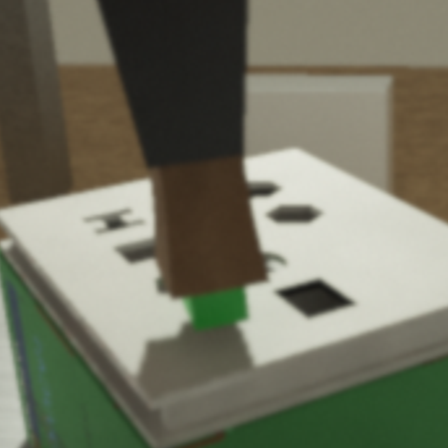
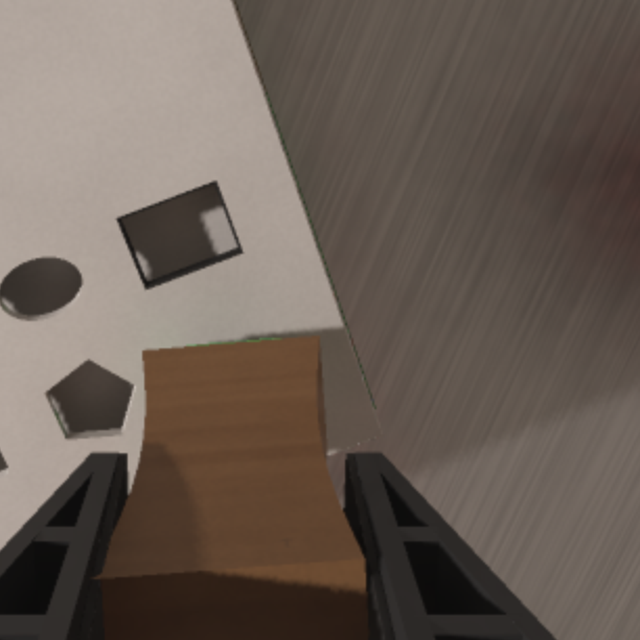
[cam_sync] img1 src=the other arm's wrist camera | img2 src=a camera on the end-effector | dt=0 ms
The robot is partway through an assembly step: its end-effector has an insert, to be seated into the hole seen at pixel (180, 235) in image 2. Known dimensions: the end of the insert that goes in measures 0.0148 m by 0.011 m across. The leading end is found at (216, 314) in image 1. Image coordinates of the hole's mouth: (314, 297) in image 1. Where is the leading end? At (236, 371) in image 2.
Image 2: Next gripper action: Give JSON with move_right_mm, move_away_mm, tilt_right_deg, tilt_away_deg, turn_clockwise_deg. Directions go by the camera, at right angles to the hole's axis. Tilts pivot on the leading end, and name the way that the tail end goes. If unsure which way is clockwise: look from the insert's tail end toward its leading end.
{"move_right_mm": -3.4, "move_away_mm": -22.8, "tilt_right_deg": 7, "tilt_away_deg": -1, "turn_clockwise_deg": -14}
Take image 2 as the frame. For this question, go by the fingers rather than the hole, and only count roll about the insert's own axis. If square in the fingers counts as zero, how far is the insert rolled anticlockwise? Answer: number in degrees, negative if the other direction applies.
5
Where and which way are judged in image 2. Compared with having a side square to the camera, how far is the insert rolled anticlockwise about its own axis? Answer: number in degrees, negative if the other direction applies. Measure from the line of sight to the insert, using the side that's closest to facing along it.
5
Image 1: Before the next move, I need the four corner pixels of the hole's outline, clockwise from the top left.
(274, 291), (319, 278), (355, 303), (309, 317)
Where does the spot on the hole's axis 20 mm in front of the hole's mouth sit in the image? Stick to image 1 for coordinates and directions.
(311, 208)
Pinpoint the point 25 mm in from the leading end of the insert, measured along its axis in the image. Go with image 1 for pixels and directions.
(198, 193)
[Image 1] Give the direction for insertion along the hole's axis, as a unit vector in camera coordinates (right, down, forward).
[0.04, 0.92, 0.39]
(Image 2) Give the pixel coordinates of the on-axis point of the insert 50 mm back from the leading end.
(236, 610)
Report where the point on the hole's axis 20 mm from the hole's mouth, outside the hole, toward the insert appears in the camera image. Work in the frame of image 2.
(189, 280)
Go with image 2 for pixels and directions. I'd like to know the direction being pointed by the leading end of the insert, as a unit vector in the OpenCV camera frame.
[0.00, -0.30, 0.95]
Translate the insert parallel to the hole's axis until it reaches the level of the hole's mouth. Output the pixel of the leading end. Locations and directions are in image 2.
(234, 364)
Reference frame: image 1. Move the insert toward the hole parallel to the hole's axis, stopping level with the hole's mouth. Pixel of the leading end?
(217, 326)
